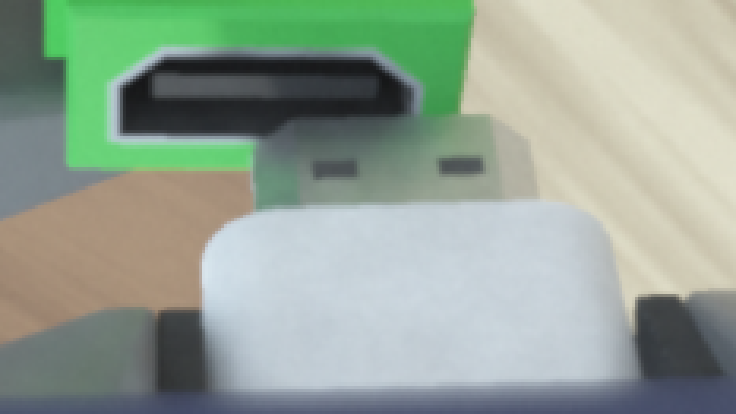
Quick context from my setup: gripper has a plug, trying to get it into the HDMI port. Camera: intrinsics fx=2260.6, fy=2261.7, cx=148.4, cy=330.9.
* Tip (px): (389, 148)
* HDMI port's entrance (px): (266, 96)
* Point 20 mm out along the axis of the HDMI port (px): (285, 386)
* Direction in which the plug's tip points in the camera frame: [0.00, -0.69, 0.72]
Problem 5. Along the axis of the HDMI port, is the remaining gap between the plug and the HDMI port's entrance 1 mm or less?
Yes
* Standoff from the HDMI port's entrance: 0 mm
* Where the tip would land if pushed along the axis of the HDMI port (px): (388, 145)
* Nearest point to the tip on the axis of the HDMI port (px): (266, 98)
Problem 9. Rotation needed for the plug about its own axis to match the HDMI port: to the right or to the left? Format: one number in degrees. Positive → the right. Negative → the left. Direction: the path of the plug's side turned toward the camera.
3.1
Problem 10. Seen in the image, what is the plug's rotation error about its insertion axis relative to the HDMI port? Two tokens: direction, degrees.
anticlockwise 3.1
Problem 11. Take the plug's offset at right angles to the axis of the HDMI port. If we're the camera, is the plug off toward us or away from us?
away from us
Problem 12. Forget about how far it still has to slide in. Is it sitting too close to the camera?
No
